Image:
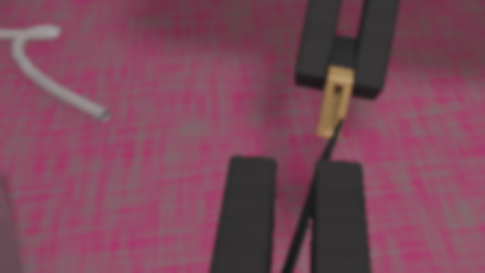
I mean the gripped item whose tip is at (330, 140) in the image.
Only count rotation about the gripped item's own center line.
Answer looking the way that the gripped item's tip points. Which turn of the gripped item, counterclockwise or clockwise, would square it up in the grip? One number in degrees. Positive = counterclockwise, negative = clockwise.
20.0
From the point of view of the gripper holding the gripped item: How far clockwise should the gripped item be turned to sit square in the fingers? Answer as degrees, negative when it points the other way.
-20.0
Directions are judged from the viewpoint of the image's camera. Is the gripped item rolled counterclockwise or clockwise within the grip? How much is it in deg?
Clockwise, 20.0°
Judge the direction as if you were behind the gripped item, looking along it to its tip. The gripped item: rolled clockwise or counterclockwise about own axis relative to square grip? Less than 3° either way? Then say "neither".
Clockwise
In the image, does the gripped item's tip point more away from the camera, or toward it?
Away
